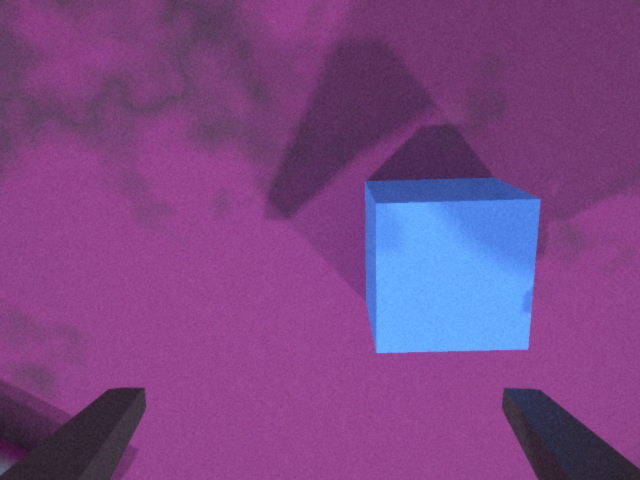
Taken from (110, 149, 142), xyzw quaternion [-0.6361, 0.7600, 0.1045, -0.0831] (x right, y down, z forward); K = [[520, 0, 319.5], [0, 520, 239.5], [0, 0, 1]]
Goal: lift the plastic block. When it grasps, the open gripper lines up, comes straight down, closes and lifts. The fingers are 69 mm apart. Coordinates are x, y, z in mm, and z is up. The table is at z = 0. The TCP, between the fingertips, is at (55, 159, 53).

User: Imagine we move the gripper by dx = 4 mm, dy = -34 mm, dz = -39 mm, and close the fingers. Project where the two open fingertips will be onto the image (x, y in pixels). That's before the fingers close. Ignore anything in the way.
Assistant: (316, 278) and (582, 278)

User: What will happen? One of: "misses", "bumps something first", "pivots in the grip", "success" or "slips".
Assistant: success
